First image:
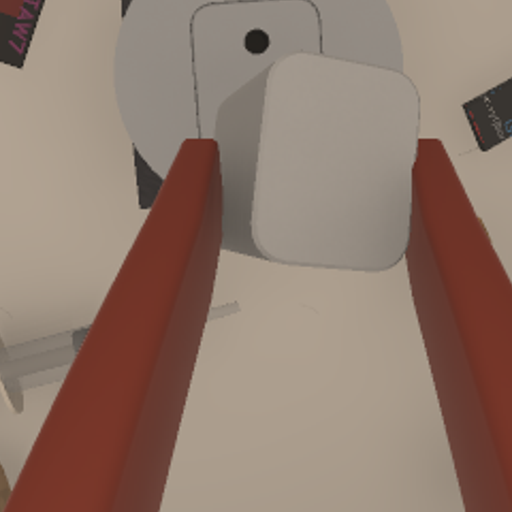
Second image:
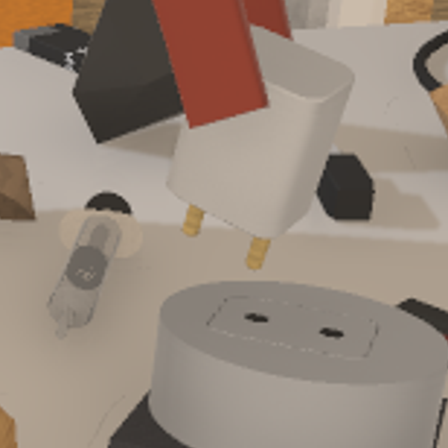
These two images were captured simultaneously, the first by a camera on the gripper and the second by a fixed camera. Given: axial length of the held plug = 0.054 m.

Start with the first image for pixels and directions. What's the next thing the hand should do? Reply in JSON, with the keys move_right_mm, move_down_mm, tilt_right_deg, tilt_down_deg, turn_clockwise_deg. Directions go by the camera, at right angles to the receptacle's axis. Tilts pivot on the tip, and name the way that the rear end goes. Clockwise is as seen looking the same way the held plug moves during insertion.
{"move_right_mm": 2.5, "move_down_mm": -22.0, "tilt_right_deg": -13, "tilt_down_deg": 12, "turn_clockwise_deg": -13}

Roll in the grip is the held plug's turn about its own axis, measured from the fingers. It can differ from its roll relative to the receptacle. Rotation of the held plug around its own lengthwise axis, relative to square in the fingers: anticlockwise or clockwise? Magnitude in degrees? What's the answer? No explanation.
Clockwise, 6°
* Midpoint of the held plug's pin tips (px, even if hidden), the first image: (252, 179)
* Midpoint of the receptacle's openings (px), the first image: (259, 80)
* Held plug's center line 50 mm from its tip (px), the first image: (333, 163)
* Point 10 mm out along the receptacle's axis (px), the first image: (261, 81)
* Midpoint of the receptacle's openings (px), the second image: (293, 325)
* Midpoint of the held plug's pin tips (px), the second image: (221, 249)
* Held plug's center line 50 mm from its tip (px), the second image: (275, 74)
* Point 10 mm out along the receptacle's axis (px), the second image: (299, 287)
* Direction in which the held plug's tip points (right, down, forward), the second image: [-0.16, 0.78, 0.61]
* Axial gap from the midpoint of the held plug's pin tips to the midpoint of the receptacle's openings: 14.9 mm
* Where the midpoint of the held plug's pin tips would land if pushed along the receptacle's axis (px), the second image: (213, 304)
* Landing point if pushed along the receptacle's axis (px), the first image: (250, 169)
